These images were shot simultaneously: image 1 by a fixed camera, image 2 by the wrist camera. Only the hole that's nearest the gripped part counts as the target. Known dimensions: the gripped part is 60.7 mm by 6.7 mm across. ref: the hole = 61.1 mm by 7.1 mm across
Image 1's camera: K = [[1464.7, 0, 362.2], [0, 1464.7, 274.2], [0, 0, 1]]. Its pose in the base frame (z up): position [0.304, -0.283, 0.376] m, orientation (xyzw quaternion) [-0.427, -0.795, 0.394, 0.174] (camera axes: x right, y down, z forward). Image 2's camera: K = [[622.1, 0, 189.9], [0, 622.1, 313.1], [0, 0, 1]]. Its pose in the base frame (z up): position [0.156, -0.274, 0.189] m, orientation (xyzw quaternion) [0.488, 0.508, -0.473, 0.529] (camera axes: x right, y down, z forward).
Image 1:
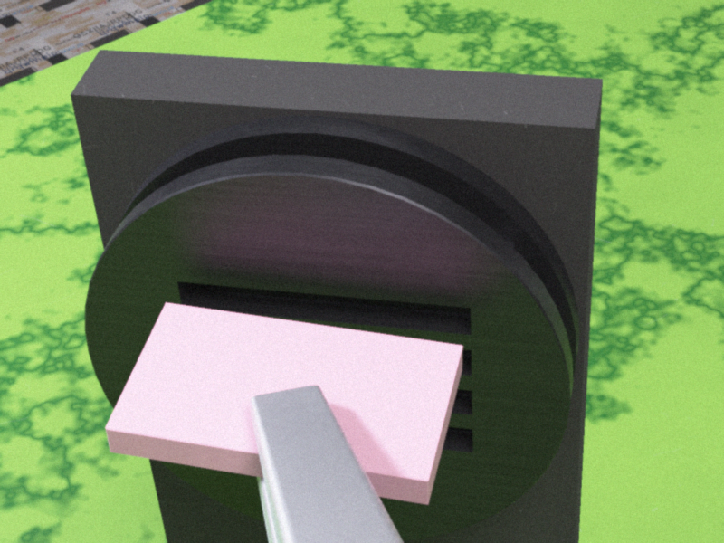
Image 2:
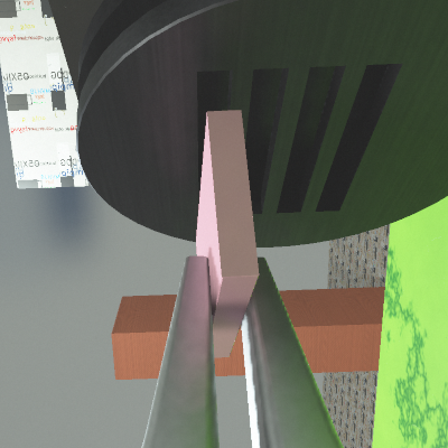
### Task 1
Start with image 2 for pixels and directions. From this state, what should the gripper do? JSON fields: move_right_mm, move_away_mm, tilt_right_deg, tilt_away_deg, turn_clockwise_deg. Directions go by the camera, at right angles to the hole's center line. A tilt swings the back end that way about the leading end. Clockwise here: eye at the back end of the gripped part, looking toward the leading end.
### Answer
{"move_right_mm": 0.0, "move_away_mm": 0.0, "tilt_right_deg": -2, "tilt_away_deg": -1, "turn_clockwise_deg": -3}

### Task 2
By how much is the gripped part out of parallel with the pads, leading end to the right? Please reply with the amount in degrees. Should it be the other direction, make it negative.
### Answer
-3.9
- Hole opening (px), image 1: [322, 307]
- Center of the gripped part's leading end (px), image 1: [312, 335]
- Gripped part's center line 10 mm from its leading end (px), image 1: [299, 370]
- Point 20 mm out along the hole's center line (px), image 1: [299, 374]
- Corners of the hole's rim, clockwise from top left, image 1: [177, 281], [470, 307], [471, 334], [181, 307]
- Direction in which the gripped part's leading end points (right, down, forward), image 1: [0.22, -0.65, 0.72]
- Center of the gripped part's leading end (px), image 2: [214, 187]
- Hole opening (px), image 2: [212, 156]
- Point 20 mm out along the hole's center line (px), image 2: [216, 229]
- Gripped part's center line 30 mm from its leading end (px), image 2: [224, 304]
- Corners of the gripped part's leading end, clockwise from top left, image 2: [206, 110], [241, 109], [219, 239], [195, 240]
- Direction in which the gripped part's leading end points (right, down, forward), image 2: [-0.07, -0.95, 0.30]
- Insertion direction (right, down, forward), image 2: [-0.03, -0.94, 0.33]
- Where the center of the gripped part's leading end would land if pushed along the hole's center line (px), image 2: [212, 156]
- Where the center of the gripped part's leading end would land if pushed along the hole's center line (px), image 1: [322, 307]

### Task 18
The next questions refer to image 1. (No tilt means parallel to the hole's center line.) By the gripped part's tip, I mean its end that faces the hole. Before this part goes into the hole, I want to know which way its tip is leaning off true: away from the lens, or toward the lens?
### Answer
Toward the lens

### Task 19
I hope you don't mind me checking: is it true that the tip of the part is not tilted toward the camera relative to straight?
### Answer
No
